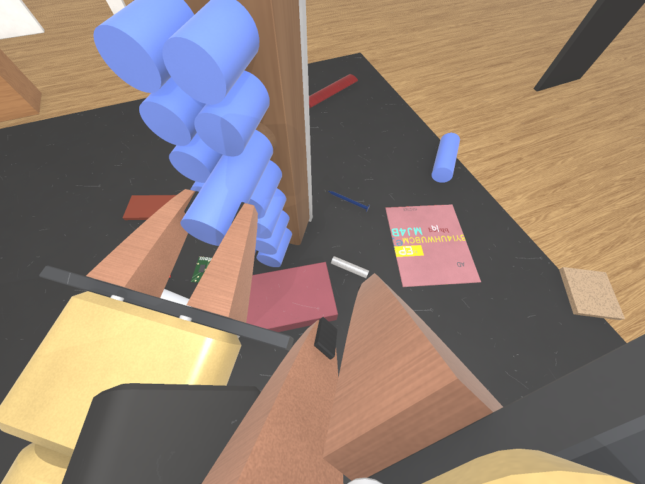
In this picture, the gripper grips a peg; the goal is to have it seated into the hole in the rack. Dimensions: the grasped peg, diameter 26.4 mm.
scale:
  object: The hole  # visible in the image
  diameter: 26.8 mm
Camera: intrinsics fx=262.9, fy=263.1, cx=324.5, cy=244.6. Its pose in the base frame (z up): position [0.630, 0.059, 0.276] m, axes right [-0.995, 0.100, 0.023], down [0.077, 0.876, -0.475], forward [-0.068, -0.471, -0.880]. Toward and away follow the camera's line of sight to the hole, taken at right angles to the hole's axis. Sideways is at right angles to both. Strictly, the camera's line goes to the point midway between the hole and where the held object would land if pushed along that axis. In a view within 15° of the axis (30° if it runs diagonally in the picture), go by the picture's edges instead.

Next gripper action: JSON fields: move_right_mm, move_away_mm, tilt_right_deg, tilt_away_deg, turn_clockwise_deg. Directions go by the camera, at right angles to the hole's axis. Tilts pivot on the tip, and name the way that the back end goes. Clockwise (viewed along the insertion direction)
{"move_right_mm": 0.0, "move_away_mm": -0.1, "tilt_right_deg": 0, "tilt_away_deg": 0, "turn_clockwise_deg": 0}

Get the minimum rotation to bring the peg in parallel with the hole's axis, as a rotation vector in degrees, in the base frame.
[0, 0, 0]

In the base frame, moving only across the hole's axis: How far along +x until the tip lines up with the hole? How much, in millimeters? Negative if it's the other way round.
0.0

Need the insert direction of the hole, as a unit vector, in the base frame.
[-0.34, -0.94, 0.00]

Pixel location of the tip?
(254, 144)

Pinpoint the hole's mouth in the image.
(258, 137)

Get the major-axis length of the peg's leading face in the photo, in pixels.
42 px

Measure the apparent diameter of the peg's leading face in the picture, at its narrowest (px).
26 px

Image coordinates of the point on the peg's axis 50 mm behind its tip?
(222, 201)

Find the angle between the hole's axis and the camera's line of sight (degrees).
48 degrees

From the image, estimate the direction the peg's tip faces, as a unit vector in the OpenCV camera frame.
[0.25, -0.85, 0.47]

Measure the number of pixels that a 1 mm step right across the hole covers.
1.6

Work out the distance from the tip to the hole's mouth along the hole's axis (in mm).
7.0 mm

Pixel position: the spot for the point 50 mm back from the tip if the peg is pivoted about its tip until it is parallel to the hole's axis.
(222, 201)

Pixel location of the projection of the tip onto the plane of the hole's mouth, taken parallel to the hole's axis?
(258, 138)
